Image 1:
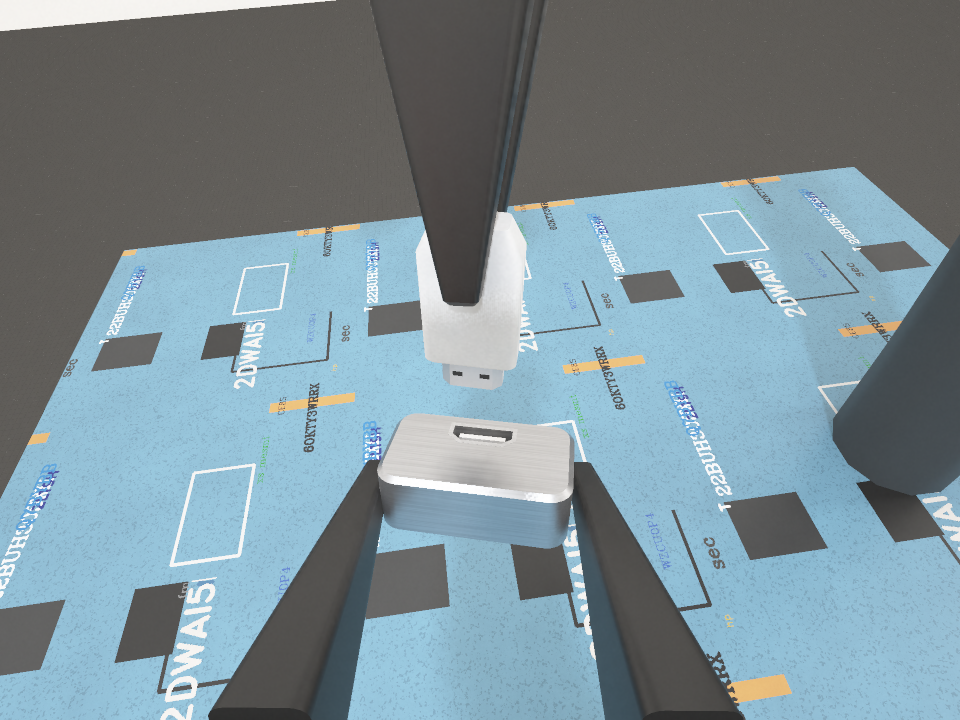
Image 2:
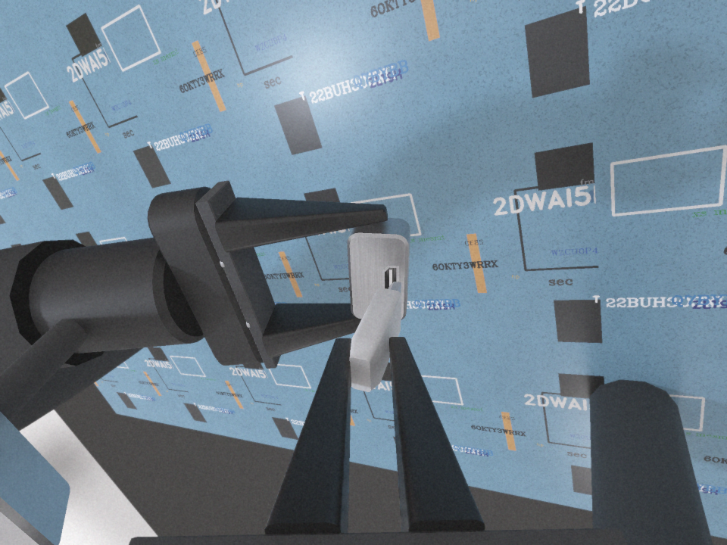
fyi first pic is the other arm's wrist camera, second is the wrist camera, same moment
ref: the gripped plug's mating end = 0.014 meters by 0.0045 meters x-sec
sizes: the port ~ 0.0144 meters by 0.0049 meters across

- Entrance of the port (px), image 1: (482, 435)

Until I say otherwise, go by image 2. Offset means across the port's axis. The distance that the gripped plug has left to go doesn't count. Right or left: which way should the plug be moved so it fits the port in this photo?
left
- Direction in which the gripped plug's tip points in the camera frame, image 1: [-0.01, 0.72, 0.69]
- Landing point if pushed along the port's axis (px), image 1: (473, 425)
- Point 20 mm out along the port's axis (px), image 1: (482, 366)
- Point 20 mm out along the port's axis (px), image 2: (385, 311)

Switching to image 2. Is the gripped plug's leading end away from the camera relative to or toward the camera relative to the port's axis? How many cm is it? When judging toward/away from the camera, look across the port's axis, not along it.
Toward, 0.3 cm

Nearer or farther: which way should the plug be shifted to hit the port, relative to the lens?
Farther
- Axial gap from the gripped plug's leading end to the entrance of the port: 1.3 cm
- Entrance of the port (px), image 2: (390, 282)
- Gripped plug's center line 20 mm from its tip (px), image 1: (472, 314)
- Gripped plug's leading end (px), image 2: (395, 295)
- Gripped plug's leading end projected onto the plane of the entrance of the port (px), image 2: (398, 277)

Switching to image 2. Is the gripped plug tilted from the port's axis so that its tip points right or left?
Right

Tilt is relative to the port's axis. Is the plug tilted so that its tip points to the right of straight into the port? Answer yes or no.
yes
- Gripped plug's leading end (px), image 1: (472, 381)

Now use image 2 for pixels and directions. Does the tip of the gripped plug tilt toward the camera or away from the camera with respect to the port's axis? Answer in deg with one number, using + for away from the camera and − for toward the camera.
-3

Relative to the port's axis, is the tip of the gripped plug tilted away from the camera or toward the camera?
Toward
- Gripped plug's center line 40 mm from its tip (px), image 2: (362, 370)
